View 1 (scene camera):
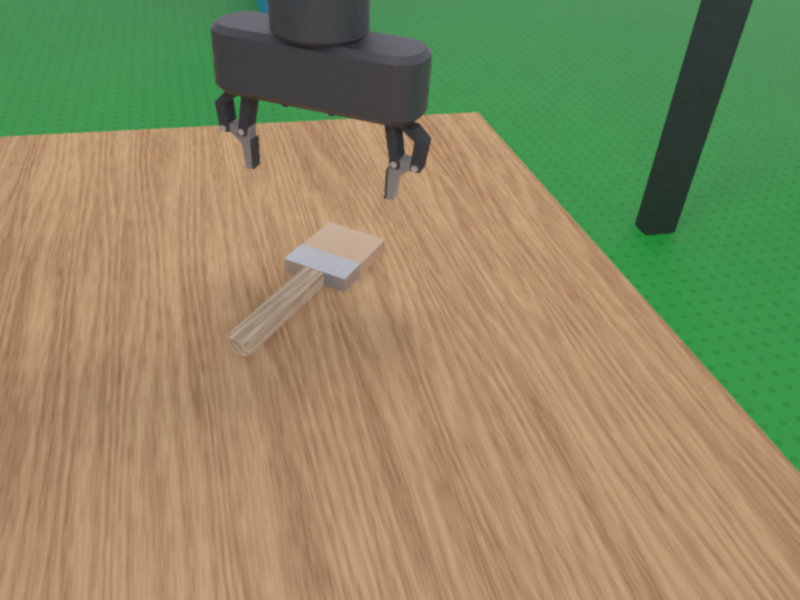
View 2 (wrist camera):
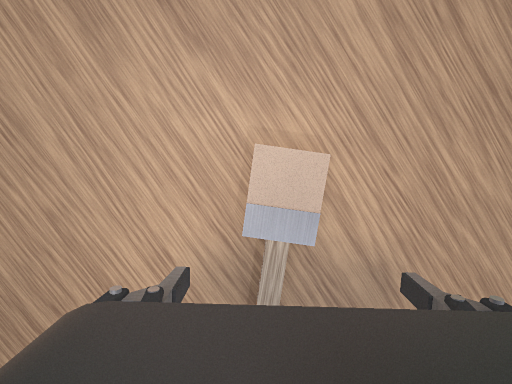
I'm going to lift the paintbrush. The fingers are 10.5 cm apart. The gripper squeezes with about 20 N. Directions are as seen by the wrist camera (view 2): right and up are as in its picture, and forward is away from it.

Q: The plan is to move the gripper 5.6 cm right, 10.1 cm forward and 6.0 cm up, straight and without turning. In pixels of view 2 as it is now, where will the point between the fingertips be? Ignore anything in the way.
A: (344, 173)

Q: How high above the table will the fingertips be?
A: -2.0 cm

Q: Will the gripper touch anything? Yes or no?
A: Yes

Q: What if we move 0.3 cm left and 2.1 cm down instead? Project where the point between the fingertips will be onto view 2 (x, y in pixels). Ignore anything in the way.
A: (288, 321)

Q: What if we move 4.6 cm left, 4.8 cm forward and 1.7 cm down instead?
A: (216, 282)

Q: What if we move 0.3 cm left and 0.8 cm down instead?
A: (288, 295)

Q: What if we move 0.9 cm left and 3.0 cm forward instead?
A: (273, 263)
